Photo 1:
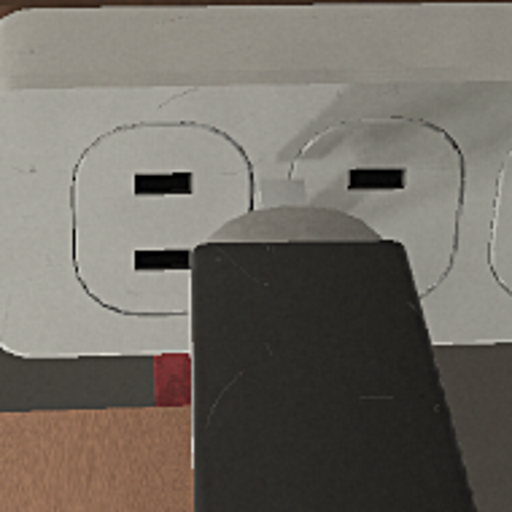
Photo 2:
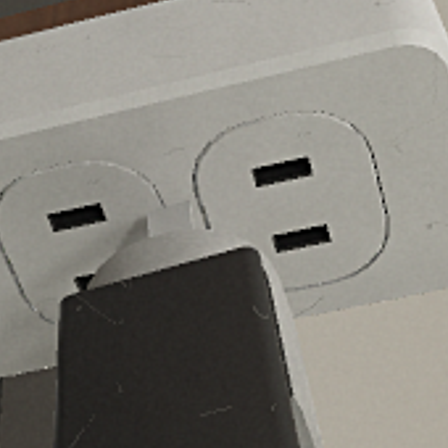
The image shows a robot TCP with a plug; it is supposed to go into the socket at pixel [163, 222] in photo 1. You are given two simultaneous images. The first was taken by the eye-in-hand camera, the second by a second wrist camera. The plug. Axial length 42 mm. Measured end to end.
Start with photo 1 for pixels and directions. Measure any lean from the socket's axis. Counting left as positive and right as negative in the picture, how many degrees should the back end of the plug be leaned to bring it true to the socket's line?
-4.1°

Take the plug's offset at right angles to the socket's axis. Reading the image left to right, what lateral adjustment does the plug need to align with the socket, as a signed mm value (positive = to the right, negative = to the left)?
-17 mm

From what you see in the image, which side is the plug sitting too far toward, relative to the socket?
The right

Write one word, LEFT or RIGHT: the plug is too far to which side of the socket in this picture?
RIGHT
